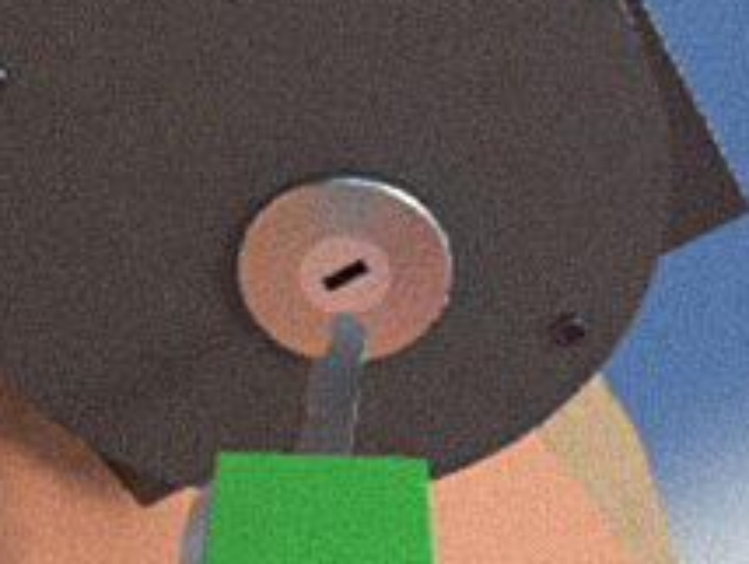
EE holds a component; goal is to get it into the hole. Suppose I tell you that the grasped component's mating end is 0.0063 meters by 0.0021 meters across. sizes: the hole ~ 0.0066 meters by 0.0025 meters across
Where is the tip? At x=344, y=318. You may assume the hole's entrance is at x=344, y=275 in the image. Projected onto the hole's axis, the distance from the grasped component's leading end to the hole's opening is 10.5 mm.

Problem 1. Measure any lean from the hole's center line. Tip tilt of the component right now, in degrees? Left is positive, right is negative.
-5°
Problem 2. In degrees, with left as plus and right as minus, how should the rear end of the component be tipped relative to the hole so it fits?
-5°
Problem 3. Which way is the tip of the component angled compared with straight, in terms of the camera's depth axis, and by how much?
Toward the camera, 3°
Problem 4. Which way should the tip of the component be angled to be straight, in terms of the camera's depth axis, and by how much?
Away from the camera, 3°
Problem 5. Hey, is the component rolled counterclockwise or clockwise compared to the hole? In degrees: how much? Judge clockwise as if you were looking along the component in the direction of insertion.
33° clockwise
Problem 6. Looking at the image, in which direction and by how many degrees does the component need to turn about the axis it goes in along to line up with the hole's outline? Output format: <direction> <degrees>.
counterclockwise 33
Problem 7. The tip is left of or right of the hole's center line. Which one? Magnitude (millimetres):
0.0 mm
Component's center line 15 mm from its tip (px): x=331, y=391
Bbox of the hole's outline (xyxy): [318, 257, 371, 293]
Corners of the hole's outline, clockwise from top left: x=318, y=279, x=361, y=257, x=371, y=271, x=328, y=293
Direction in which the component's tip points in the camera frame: [0.10, -0.55, 0.83]
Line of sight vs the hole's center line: 31°
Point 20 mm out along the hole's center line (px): x=344, y=360
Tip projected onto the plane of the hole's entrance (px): x=344, y=275
